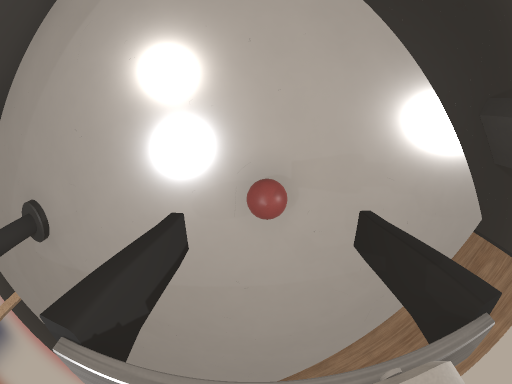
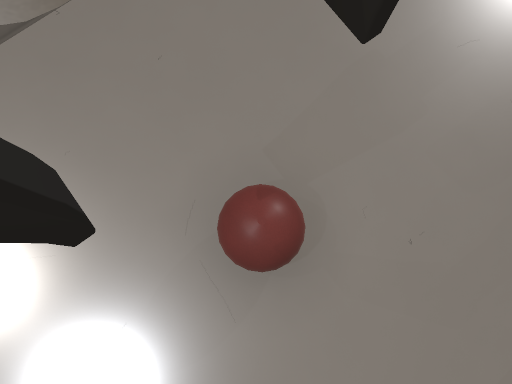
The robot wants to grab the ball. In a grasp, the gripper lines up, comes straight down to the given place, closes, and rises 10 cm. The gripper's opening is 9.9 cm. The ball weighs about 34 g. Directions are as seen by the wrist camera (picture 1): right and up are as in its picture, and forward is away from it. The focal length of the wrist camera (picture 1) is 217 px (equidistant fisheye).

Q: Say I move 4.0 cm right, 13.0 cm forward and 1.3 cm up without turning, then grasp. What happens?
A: A finger hits the ball on the way in.

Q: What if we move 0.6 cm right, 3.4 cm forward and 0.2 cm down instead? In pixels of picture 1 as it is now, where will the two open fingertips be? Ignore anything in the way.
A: (209, 226) and (343, 224)

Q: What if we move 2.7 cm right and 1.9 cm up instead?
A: (233, 198) and (393, 196)

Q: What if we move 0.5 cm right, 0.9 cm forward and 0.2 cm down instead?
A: (199, 233) and (357, 230)

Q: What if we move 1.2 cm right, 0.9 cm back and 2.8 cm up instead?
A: (201, 182) and (382, 181)
